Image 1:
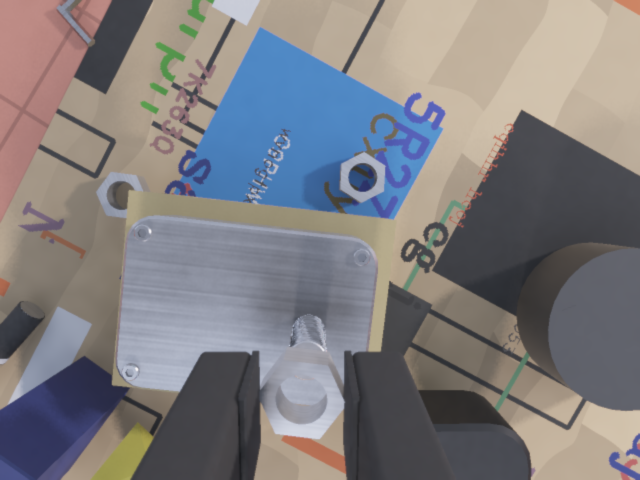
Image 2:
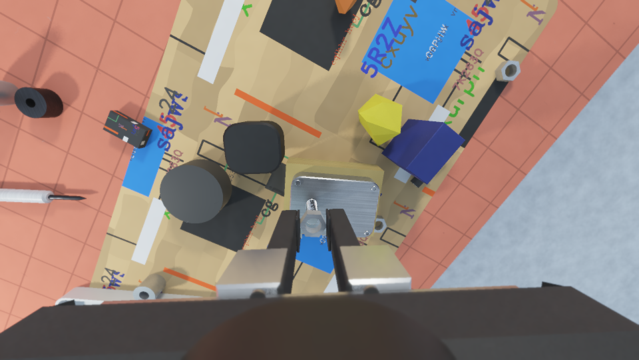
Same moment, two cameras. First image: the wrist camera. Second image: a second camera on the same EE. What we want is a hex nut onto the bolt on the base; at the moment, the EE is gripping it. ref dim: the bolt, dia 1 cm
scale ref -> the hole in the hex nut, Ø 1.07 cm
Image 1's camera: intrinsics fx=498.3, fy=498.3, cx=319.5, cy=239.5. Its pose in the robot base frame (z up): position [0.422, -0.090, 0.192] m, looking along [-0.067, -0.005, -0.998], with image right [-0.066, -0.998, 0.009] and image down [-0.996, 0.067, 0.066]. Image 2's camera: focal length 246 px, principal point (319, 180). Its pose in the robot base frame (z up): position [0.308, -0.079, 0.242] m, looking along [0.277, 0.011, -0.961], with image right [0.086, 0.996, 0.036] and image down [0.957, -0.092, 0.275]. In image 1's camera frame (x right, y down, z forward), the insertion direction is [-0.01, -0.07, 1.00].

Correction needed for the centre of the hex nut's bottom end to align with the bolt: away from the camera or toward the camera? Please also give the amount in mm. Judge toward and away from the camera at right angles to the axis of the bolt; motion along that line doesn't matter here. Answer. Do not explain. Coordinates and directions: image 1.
2.5 mm toward
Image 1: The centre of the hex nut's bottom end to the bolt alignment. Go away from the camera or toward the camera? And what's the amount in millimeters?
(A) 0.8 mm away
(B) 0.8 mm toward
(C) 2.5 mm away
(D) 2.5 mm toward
D
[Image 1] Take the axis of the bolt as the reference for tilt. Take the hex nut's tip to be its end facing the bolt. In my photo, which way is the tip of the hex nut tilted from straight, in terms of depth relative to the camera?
Toward the camera
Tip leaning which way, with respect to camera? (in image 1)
Toward the camera.
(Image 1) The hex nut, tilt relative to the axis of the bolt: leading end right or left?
right
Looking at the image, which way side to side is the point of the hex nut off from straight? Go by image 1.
Right
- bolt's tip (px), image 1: (307, 360)
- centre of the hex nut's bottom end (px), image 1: (304, 383)
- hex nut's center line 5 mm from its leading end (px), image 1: (302, 392)
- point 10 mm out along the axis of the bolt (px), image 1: (306, 374)
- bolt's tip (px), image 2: (311, 219)
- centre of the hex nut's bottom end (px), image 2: (312, 220)
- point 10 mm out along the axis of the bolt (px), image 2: (312, 225)
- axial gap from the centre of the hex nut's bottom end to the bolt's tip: 8.4 mm
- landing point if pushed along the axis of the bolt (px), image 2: (312, 215)
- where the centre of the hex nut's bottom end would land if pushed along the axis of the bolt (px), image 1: (305, 370)
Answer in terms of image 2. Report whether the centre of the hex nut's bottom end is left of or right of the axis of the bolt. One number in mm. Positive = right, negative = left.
0.4
